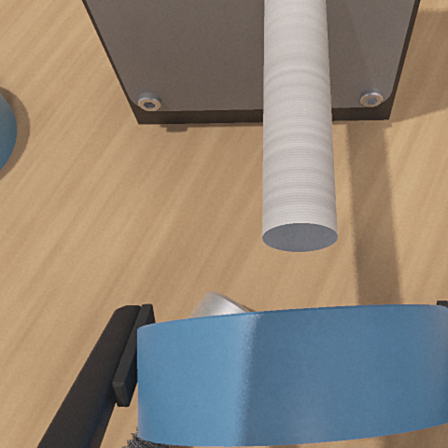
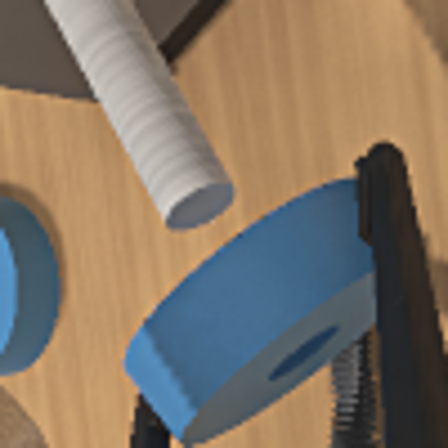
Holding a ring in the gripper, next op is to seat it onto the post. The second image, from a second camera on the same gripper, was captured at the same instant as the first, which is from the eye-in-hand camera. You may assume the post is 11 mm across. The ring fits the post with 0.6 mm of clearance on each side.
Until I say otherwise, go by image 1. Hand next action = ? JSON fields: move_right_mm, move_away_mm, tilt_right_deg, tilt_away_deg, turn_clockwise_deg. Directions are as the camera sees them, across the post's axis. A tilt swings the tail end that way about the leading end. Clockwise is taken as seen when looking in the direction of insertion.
{"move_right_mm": 1.3, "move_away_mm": -3.3, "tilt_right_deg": -3, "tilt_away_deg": -11, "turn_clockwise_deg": 0}
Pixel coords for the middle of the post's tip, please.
(300, 238)
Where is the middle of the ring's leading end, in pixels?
(292, 320)
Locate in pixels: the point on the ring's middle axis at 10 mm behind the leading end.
(297, 393)
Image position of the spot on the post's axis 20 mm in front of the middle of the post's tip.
(302, 380)
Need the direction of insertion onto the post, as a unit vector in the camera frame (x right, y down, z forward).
[-0.01, -0.91, 0.41]
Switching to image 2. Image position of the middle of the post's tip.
(201, 207)
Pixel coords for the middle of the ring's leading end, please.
(246, 279)
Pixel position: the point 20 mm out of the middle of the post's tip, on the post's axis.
(266, 326)
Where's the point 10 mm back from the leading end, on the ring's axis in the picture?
(289, 334)
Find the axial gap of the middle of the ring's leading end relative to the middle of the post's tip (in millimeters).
11.2
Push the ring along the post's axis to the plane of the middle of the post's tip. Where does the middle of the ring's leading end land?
(210, 214)
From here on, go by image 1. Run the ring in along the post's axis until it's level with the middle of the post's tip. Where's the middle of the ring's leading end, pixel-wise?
(291, 246)
